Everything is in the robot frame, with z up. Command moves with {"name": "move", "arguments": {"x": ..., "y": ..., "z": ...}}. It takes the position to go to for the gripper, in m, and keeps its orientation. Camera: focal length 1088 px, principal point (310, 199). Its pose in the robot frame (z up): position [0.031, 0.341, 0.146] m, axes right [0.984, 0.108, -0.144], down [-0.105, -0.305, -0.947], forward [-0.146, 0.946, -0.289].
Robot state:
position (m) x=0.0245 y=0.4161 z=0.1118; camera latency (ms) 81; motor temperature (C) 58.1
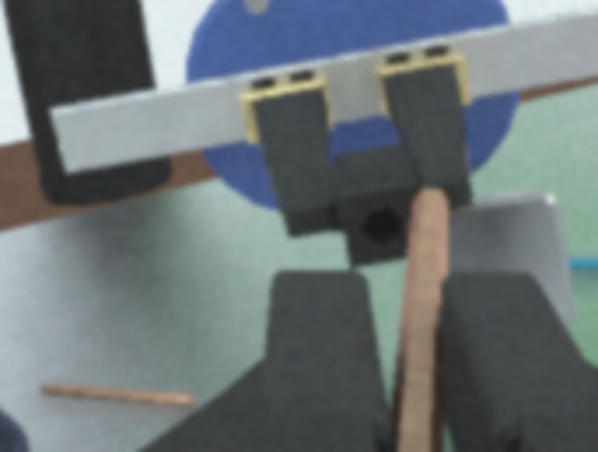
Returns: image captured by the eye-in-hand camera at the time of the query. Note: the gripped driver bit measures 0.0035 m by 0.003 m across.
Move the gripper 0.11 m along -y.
{"name": "move", "arguments": {"x": 0.0245, "y": 0.3061, "z": 0.1118}}

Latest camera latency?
81 ms

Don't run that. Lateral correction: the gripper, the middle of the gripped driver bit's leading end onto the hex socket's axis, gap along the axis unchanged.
{"name": "move", "arguments": {"x": 0.0194, "y": 0.4154, "z": 0.1092}}
